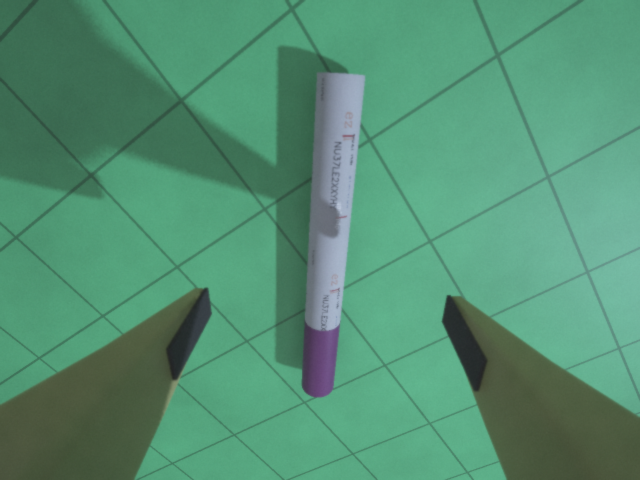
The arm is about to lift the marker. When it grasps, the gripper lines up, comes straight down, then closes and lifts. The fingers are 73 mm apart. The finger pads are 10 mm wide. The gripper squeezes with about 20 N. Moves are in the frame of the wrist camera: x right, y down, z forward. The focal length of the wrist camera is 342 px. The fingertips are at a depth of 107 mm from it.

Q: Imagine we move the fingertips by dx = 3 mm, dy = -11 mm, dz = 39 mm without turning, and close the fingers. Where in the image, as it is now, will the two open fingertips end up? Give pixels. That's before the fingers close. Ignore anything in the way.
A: (246, 260) and (418, 265)

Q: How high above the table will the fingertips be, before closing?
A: 6 mm

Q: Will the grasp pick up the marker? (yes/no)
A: yes
